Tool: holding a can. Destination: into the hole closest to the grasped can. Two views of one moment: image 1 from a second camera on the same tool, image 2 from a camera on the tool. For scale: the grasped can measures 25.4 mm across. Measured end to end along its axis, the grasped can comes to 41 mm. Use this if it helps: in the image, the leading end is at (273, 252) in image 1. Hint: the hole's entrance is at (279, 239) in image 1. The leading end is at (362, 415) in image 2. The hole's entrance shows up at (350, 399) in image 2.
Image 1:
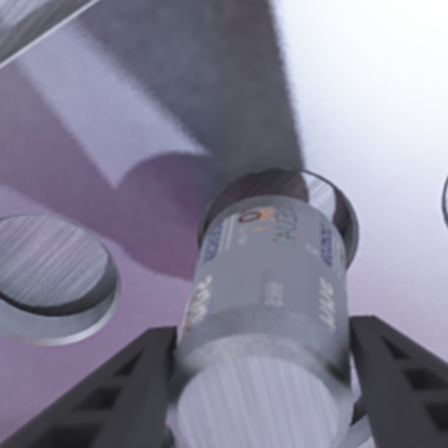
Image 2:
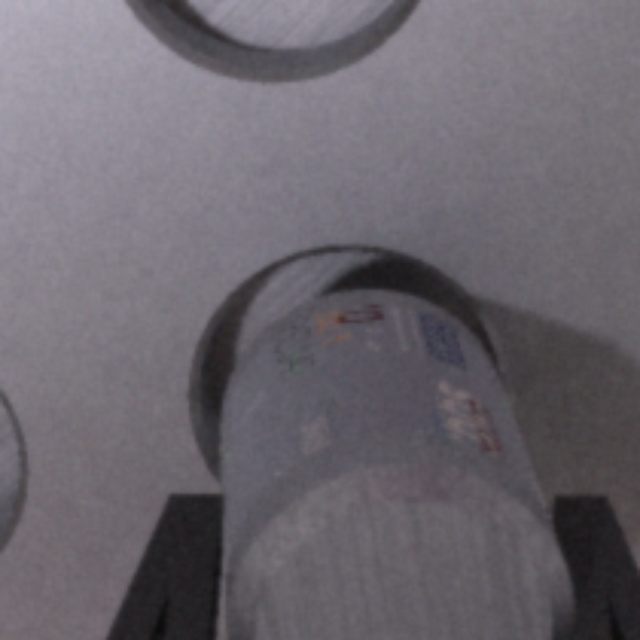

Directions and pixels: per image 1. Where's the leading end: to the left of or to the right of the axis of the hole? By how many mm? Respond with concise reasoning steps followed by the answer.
Leading end at (273, 252), hole at (279, 239)
Gap along the axis ≈ 4.1 mm
Pushed straight in, it lands at (272, 239)
Its miss has a component of 6.3 px left
Scale that way ≈ 5.48 px/mm
Offset = 6.3 / 5.48 = 1.1 mm
Answer: Left, 1.1 mm
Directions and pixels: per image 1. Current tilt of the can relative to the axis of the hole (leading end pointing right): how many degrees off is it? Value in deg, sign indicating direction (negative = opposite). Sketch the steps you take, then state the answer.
Leading end at (273, 252)
30 mm back along its center line: (262, 365)
If it were straight, that would be at (281, 366)
The difference has a component of 18.0 px left
At about 6.92 px/mm, that's 18.0 / 6.92 = 2.6 mm
Its back end leans asin(2.6 / 30) = 5° that way, so its leading end points right
Answer: 5
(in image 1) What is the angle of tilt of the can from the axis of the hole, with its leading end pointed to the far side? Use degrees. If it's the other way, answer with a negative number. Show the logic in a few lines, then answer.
If it were straight, the can would be seen about 33° from end-on
It's seen about 33° from end-on
Its back end leans 33 - 33 = 0°
Answer: 0
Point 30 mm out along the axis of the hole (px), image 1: (287, 346)
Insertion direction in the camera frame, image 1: [-0.06, -0.48, 0.88]
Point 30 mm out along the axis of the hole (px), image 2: (343, 545)
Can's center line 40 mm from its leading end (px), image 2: (403, 634)
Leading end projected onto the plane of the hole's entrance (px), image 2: (363, 398)
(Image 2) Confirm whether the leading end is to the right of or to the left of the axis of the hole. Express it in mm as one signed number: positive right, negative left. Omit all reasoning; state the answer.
1.1
